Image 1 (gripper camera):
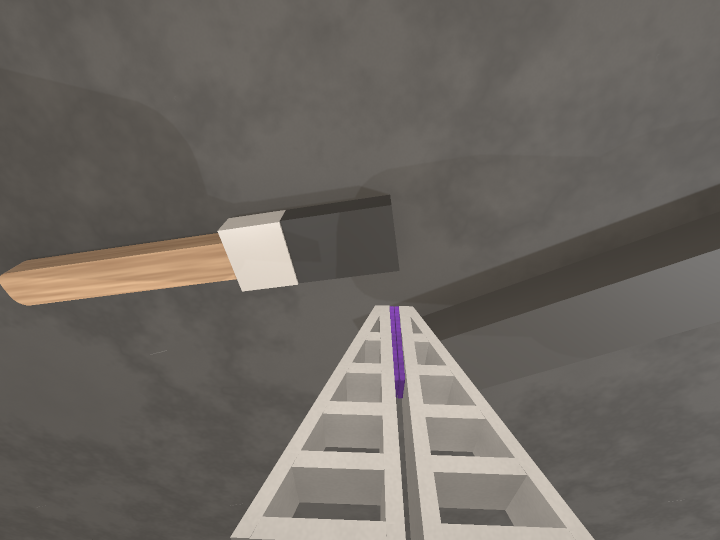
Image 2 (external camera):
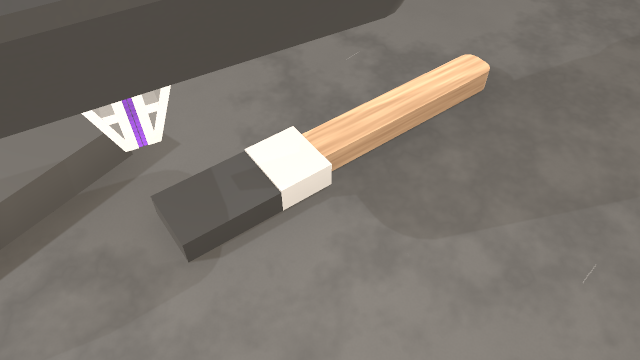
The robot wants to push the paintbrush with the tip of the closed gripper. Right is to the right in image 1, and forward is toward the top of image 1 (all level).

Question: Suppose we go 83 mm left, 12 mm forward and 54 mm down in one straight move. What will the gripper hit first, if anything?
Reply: The paintbrush
